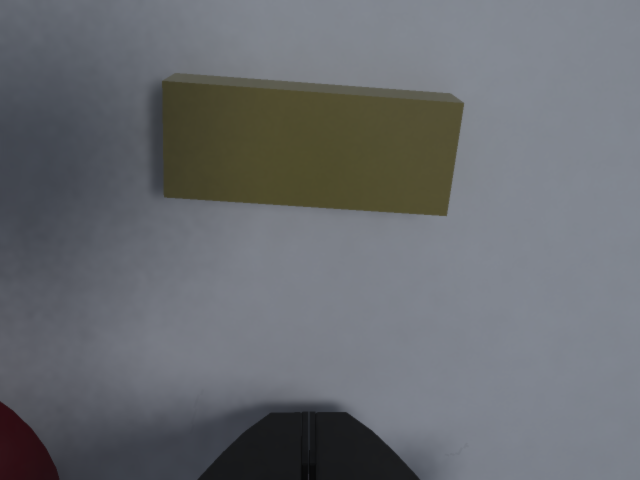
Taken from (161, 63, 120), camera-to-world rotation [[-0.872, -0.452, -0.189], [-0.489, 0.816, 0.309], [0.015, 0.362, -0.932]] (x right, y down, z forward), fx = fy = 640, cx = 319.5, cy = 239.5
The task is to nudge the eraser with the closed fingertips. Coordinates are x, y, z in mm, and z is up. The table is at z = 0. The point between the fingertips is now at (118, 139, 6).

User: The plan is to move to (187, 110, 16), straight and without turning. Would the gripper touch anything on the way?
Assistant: No.
